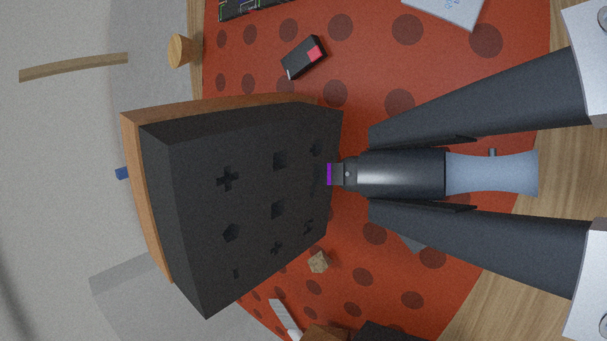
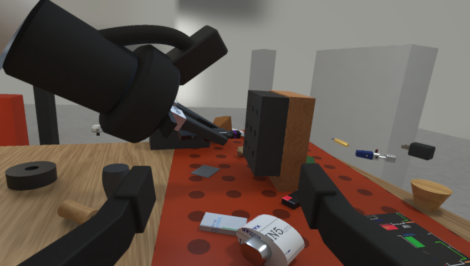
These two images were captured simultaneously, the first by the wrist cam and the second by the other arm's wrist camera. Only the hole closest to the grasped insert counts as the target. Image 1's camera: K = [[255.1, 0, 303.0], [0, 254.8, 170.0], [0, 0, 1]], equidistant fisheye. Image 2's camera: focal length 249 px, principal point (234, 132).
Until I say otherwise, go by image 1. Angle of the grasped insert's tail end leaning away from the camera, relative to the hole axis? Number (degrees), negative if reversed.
-12
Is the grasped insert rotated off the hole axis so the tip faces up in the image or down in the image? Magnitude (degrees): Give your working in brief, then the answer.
Tip at (319, 174)
50 mm back along its center line: (462, 173)
If it were straight, that would be at (453, 226)
The difference has a component of 49.7 px up in the image
At about 3.52 px/mm, that's 49.7 / 3.52 = 14.1 mm
Its tail end leans asin(14.1 / 50) = 16° that way, so its tip points down in the image
=> down, 16°
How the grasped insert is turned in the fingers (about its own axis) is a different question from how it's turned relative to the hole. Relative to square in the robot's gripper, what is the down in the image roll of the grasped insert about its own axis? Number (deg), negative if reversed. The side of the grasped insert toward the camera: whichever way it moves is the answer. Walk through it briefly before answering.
Across its tip, its midline runs from (319, 184) to (319, 164)
Square in the fingers, that would run from (319, 184) to (319, 164)
So it's rolled about 0°
=> 0
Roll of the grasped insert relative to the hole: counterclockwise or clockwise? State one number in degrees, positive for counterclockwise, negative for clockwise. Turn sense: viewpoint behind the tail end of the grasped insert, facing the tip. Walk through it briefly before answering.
Across its tip, its midline runs from (319, 184) to (319, 164)
Matched to the hole, that would run from (321, 183) to (317, 164)
So it's rolled about 16° clockwise
=> -16
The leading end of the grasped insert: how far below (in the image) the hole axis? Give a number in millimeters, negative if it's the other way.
-0.7
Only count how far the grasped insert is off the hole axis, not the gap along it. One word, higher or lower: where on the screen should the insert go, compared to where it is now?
lower
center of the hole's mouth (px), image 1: (280, 160)
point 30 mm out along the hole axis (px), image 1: (344, 185)
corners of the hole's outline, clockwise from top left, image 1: (273, 153), (287, 148), (286, 167), (272, 172)
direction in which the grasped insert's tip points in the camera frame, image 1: [-0.73, 0.01, 0.68]
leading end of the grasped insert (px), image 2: (239, 134)
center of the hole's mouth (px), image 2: (254, 133)
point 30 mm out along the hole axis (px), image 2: (229, 132)
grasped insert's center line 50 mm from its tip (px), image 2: (199, 135)
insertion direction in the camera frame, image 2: [0.99, 0.04, 0.15]
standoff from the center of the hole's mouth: 18.4 mm
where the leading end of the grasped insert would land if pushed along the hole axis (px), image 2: (254, 134)
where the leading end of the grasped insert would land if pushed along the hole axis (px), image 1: (282, 159)
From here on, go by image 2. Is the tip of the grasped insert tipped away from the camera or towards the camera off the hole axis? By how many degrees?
away, 20°
